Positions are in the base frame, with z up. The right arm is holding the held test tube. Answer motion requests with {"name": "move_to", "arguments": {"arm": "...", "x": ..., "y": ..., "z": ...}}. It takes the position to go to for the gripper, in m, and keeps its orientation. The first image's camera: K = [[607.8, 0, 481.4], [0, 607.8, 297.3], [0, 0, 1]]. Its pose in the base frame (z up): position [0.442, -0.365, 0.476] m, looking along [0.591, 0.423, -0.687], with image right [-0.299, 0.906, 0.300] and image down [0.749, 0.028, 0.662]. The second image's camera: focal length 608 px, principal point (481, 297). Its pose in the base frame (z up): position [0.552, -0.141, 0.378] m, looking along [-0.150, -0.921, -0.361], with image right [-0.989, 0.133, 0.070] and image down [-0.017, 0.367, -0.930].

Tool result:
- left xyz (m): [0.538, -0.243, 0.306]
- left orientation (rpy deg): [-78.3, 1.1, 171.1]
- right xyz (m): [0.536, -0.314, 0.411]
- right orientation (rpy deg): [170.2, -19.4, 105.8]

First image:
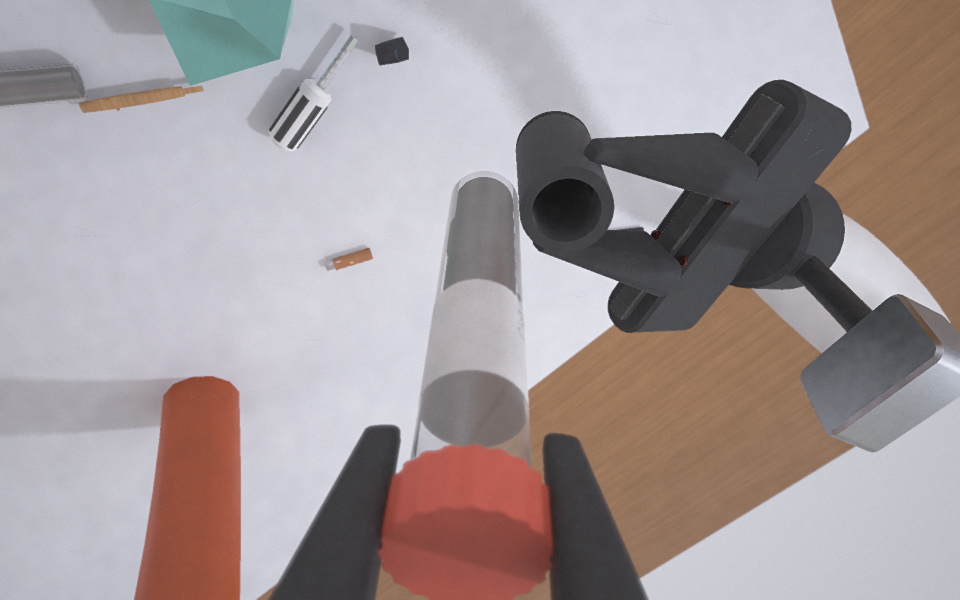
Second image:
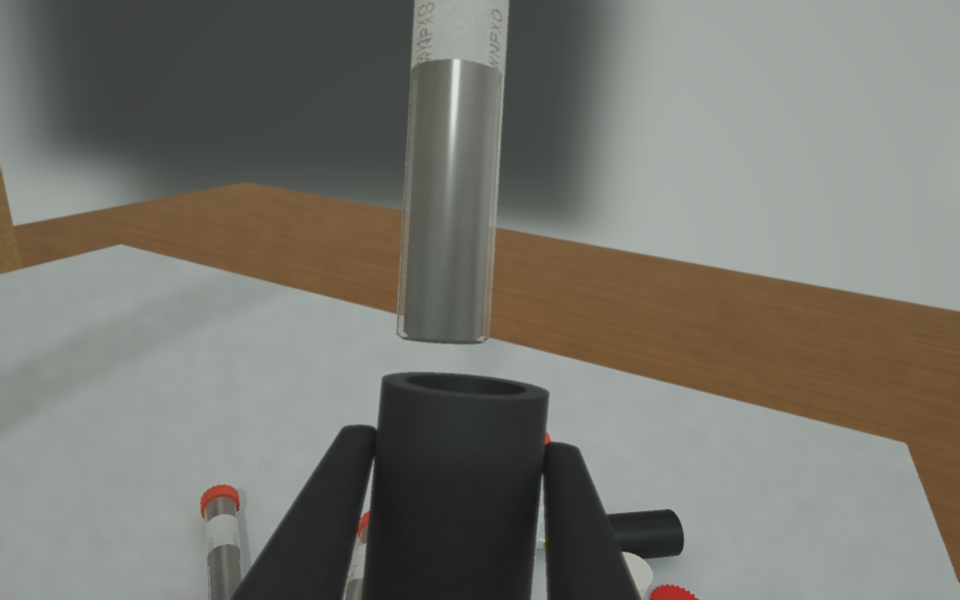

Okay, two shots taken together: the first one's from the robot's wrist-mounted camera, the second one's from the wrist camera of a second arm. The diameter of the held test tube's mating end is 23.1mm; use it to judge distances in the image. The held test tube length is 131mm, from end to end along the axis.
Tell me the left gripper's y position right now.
-0.243
